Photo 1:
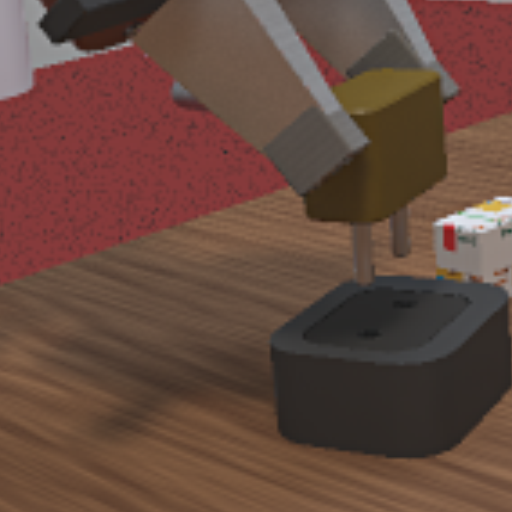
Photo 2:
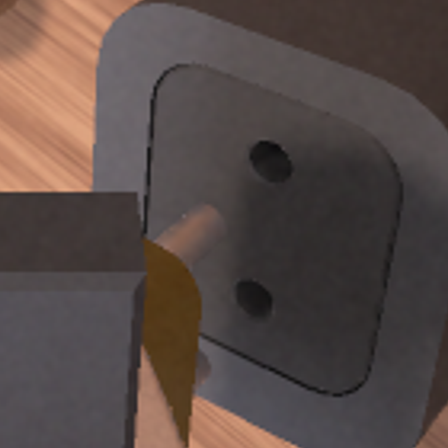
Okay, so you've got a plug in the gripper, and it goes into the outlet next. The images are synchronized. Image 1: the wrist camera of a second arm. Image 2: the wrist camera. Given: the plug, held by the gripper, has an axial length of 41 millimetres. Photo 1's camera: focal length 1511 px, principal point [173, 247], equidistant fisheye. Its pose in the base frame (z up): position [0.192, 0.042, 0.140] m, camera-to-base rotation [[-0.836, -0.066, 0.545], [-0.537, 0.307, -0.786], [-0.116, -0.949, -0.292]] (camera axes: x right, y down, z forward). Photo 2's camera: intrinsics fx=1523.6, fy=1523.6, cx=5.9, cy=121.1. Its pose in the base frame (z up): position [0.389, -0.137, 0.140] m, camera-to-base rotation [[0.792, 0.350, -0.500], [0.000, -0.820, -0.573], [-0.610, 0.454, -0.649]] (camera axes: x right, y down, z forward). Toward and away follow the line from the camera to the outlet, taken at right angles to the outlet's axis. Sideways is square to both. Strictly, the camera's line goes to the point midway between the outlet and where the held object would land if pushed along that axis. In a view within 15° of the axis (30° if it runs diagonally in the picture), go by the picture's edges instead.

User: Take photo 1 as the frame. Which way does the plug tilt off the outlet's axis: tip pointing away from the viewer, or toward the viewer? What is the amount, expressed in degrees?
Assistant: 0 degrees
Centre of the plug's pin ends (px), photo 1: [383, 268]
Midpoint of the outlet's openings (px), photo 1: [387, 318]
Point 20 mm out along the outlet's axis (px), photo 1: [381, 233]
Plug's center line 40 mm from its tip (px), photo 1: [370, 92]
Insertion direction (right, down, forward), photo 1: [0.12, 0.95, 0.29]
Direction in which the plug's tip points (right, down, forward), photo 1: [0.11, 0.95, 0.30]
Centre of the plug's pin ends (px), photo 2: [203, 292]
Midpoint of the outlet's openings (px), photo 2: [260, 234]
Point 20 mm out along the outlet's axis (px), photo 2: [159, 335]
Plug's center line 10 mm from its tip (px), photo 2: [148, 345]
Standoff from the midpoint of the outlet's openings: 11.8 mm
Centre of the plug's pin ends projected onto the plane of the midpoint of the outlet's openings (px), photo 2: [260, 235]
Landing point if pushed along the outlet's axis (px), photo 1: [387, 318]
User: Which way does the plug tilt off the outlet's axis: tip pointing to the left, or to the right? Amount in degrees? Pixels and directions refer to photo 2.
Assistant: Right, 1 degree
